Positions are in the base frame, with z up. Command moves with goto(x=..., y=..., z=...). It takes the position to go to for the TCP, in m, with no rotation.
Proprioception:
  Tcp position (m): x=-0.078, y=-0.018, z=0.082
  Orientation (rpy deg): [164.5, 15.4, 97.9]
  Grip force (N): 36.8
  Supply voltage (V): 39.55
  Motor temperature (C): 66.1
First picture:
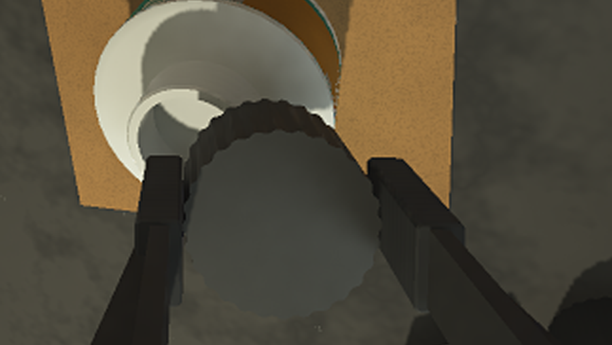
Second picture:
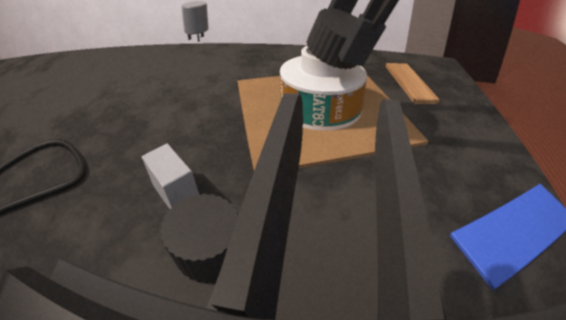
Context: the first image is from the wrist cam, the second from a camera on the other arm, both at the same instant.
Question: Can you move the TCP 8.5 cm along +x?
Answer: goto(x=0.007, y=-0.018, z=0.082)
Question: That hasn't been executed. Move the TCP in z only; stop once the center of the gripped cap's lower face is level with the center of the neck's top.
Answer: goto(x=-0.078, y=-0.018, z=0.073)
